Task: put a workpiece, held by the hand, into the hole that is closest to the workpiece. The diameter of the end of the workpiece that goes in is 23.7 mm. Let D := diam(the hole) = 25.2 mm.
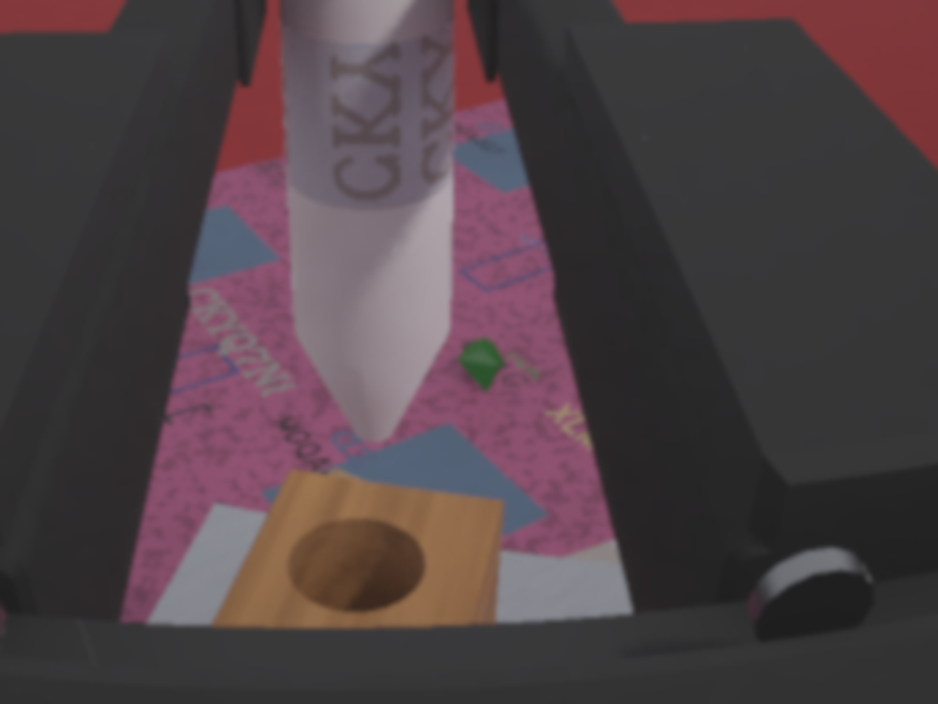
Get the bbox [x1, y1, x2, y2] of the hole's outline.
[287, 518, 425, 612]

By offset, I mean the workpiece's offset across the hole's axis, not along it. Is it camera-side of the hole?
Yes.

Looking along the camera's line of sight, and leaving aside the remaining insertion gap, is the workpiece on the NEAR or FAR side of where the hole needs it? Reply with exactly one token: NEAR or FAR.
NEAR

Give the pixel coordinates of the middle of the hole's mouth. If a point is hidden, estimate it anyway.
(356, 563)

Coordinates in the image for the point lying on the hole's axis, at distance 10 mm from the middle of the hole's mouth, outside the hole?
(355, 525)

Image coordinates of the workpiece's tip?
(373, 430)

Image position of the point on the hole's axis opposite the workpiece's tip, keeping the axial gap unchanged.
(352, 409)

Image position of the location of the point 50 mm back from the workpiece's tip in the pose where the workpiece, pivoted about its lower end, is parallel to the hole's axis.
(369, 155)

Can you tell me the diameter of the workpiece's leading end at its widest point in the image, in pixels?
37 px

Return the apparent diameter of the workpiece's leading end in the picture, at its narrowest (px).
22 px

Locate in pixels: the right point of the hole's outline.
(425, 561)

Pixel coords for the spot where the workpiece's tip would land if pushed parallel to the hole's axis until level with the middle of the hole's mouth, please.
(376, 585)

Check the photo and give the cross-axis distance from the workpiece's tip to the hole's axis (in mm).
6.8 mm
